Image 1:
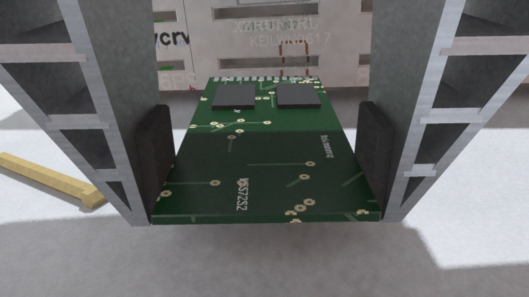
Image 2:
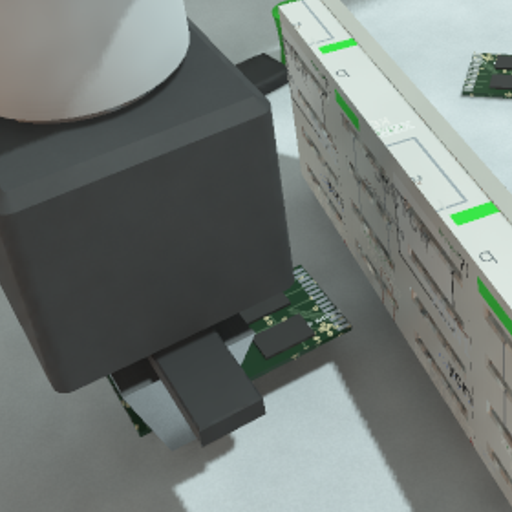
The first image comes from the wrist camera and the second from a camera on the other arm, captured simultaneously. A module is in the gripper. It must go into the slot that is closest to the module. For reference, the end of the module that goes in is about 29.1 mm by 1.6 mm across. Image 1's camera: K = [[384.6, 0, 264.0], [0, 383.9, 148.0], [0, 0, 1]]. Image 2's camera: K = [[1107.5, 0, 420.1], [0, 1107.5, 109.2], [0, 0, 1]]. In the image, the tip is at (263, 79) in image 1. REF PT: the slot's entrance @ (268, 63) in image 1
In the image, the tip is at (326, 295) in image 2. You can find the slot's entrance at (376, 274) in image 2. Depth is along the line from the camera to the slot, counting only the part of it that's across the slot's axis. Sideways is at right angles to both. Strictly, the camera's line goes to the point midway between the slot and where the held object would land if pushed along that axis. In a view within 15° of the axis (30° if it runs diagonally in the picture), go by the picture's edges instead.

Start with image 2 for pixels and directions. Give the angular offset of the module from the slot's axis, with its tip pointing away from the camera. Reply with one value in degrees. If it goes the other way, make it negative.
6
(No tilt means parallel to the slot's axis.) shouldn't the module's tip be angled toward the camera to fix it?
yes
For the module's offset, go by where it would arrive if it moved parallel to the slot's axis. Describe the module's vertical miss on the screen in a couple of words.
Too far down
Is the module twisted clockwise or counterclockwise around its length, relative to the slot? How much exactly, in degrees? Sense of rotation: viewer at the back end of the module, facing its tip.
clockwise, 3°
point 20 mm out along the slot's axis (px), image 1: (257, 82)
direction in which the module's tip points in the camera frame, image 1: [-0.01, -0.45, 0.89]
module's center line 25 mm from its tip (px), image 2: (246, 334)
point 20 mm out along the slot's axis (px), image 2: (310, 297)
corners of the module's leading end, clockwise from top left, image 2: (300, 264), (352, 325), (352, 329), (301, 268)
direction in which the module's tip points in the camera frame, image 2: [0.83, -0.35, 0.43]
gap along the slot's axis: 15.9 mm
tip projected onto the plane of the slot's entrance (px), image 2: (377, 277)
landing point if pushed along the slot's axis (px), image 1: (271, 64)
